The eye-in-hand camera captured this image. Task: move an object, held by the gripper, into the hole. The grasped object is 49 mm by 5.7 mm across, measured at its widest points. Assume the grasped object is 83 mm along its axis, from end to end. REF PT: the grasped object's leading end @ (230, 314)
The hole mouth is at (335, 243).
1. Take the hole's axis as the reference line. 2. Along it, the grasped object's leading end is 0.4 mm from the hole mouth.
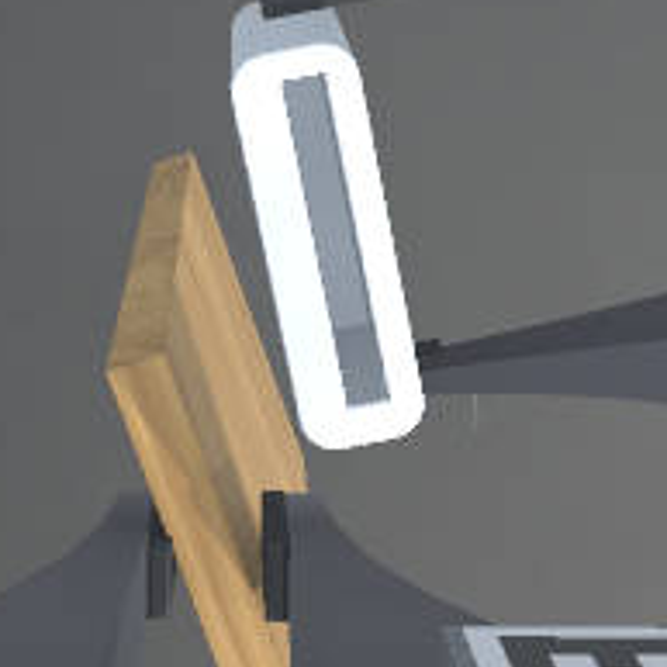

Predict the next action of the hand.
Roll the object 8° clockwise, as seen from its rear end. Shift the object 1.60 cm right and 0.89 cm to the near side. Then slide it straight in.
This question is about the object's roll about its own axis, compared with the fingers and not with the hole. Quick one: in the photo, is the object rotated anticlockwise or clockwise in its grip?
It's rotated anticlockwise in its grip.
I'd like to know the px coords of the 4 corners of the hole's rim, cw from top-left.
(280, 81), (323, 73), (388, 399), (347, 407)
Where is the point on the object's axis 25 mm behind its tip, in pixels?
(229, 376)
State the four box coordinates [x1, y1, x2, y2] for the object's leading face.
[153, 150, 303, 472]
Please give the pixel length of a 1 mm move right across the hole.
7.0
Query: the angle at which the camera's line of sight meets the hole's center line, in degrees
17
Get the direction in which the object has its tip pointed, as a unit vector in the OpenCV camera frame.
[-0.01, -0.15, 0.99]
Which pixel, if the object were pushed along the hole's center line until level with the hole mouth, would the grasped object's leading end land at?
(230, 313)
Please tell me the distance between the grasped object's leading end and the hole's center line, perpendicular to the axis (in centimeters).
1.83
